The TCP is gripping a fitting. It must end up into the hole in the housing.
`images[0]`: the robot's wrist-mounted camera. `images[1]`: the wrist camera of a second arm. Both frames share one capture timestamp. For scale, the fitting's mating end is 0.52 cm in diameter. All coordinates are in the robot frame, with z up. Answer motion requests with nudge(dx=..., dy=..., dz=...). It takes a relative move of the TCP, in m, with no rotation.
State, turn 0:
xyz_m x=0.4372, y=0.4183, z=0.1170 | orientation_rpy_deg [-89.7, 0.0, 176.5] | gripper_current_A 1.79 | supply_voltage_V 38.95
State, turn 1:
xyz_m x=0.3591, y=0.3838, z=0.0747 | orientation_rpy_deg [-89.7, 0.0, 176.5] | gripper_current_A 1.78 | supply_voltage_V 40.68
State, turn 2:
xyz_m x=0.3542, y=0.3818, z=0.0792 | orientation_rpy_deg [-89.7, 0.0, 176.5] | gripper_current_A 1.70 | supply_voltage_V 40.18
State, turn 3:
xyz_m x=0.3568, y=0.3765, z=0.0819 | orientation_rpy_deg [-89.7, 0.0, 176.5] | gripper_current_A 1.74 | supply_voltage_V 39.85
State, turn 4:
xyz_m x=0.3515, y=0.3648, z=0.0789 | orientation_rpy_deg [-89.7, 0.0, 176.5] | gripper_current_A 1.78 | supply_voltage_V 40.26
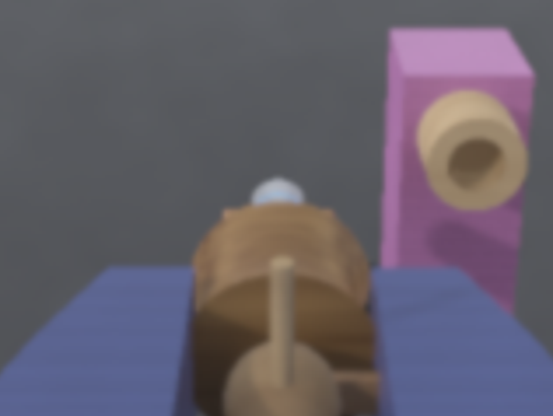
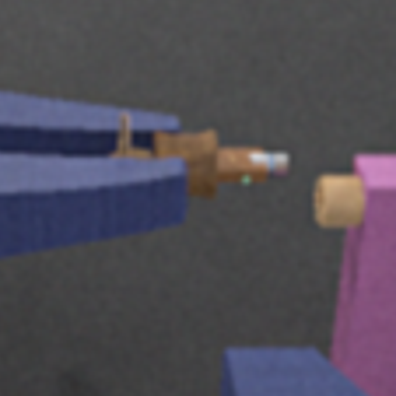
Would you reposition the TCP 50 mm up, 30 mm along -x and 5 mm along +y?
nudge(dx=-0.0300, dy=0.0050, dz=0.0500)

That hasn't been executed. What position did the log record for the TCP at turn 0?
x=0.4372, y=0.4183, z=0.1170

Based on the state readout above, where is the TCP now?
x=0.3515, y=0.3648, z=0.0789
